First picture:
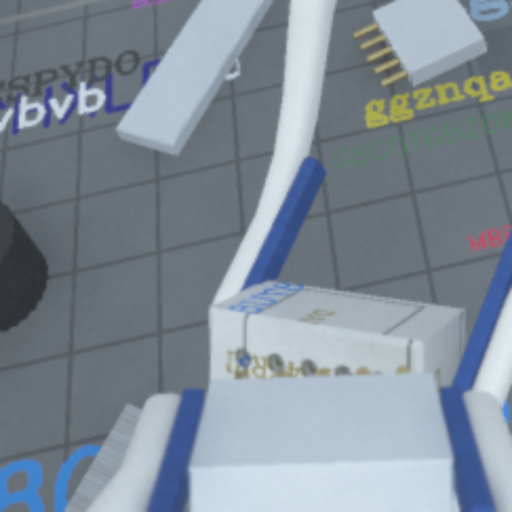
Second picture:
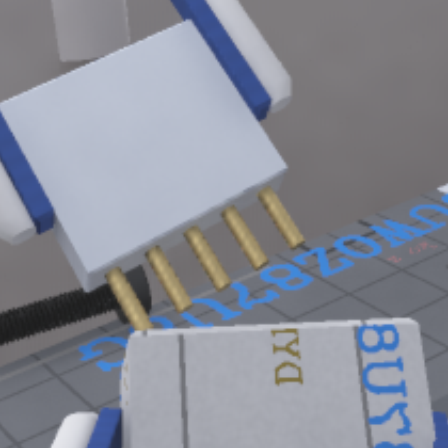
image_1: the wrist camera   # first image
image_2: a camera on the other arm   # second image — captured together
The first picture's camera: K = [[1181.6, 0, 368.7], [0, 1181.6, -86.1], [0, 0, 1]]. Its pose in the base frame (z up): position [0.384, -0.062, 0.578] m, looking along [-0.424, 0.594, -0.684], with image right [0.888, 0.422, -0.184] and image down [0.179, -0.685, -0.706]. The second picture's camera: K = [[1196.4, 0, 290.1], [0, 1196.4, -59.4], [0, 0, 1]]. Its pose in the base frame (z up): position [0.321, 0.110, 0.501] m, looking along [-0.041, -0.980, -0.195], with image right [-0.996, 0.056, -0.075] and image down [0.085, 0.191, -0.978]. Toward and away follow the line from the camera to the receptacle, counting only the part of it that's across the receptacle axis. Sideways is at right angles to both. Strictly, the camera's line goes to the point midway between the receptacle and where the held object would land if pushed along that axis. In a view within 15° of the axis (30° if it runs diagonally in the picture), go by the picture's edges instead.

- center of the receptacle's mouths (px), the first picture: (307, 370)
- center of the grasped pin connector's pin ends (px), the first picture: (322, 375)
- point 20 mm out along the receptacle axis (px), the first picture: (226, 424)
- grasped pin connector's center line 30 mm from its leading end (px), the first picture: (322, 489)
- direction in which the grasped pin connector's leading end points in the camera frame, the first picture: [-0.04, 0.01, 1.00]
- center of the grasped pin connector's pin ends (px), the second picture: (224, 287)
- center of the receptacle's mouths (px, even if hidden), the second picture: (268, 336)
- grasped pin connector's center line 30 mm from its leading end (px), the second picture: (99, 79)
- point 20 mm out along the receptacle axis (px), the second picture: (255, 170)
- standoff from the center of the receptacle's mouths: 5 mm
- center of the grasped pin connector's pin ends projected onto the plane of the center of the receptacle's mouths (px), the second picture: (227, 334)
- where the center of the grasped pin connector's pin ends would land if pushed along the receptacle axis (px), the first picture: (341, 363)

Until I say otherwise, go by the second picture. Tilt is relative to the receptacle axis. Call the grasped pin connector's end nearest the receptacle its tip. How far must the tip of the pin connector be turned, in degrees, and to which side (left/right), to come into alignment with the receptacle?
27 degrees, left

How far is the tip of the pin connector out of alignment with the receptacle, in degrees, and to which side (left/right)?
27 degrees, right

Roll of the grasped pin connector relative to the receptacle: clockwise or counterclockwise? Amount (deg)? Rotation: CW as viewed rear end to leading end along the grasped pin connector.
counterclockwise, 1°

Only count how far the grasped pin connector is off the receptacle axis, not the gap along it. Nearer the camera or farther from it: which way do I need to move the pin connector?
Farther from it.

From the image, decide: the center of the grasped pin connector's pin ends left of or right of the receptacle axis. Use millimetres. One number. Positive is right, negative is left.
-5

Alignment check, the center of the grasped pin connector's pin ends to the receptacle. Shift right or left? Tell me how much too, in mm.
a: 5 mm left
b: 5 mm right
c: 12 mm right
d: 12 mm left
b

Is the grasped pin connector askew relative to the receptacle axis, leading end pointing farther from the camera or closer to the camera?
farther

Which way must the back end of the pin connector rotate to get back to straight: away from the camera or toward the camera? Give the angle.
Away from the camera, 3°

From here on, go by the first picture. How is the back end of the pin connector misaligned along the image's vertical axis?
Tilted down

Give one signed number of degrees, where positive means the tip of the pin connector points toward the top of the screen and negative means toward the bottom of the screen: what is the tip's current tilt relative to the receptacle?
17

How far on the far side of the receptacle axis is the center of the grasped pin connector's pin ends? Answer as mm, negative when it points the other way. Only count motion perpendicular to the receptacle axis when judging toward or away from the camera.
-5

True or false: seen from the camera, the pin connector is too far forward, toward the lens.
True
